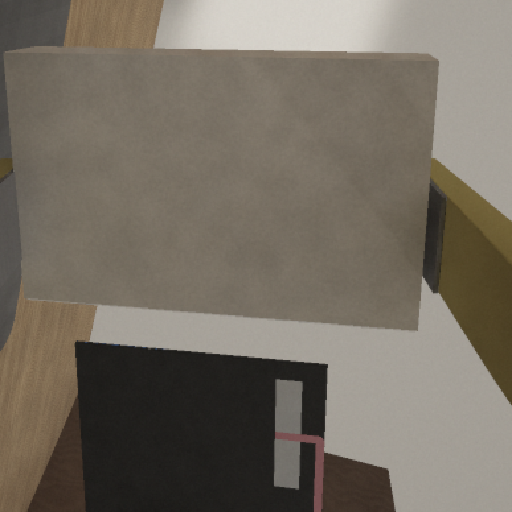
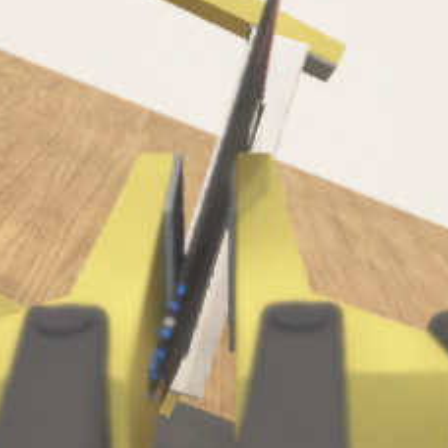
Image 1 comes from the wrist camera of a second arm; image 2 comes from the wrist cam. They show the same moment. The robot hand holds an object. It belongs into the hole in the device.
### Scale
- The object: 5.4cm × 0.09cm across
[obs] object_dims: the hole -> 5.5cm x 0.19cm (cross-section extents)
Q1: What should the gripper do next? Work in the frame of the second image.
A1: It's lined up and straight, so guide it straight in.

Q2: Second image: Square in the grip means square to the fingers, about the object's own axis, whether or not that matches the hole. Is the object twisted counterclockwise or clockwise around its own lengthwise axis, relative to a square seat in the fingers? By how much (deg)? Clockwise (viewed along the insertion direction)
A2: Clockwise, 18°

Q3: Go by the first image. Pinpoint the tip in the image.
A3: x=197, y=352

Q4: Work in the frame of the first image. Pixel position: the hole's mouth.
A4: x=197, y=298

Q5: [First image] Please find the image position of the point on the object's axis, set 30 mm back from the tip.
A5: x=199, y=473

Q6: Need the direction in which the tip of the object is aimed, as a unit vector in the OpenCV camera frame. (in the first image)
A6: [0.00, -0.97, -0.22]

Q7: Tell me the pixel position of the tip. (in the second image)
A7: x=220, y=228

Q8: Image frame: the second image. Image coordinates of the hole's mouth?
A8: x=221, y=228

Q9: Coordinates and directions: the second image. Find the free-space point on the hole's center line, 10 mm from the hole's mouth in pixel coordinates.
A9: x=220, y=228

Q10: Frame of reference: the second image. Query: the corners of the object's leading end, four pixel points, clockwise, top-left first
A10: x=257, y=102, x=261, y=104, x=182, y=358, x=178, y=357

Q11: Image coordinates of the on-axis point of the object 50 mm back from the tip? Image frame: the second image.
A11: x=213, y=223

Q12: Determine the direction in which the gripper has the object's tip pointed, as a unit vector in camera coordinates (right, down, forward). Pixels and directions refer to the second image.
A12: [-0.03, 0.13, 0.99]

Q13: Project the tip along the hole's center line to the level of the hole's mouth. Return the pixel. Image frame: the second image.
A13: x=221, y=229

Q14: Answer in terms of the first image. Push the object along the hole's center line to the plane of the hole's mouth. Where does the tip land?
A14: x=197, y=298

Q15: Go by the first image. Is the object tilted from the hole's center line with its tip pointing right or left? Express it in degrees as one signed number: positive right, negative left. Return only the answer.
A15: 0
